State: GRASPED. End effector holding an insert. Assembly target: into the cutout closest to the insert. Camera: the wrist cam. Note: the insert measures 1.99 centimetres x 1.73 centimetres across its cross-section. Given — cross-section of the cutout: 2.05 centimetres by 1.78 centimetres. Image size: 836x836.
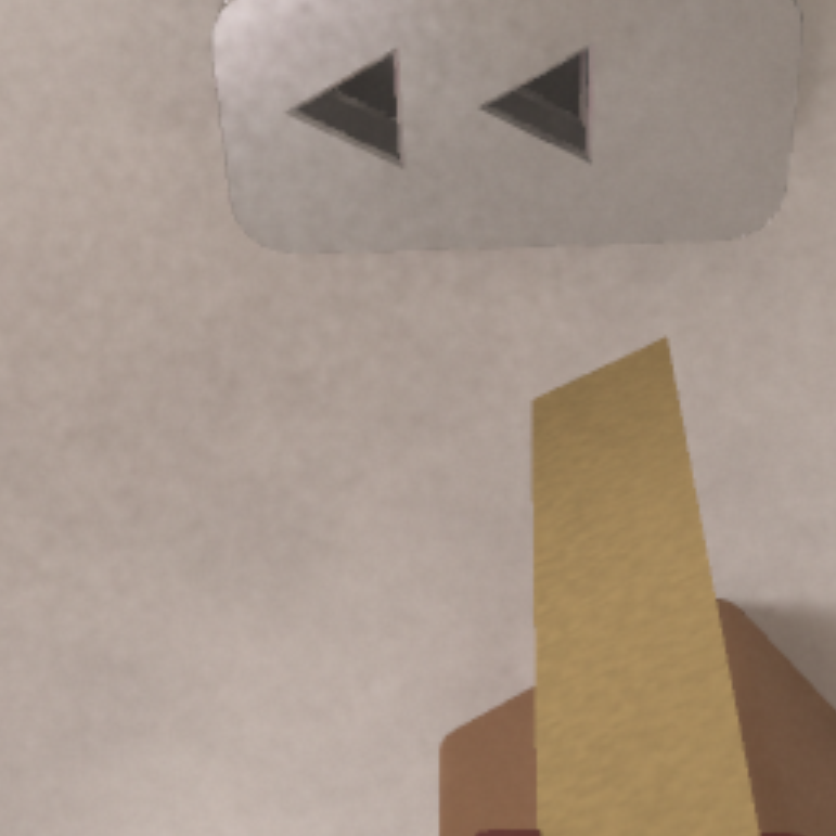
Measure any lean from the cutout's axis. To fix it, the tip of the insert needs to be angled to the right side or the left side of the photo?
It needs to be angled to the left side.
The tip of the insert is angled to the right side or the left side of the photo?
It is angled to the right side.
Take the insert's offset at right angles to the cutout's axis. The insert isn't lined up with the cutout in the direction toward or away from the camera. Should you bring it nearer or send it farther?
Nearer
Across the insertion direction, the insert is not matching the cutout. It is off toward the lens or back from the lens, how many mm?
Back from the lens, 8.3 mm.
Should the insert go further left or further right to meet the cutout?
left
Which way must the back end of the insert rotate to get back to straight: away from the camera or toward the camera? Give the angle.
Away from the camera, 4°
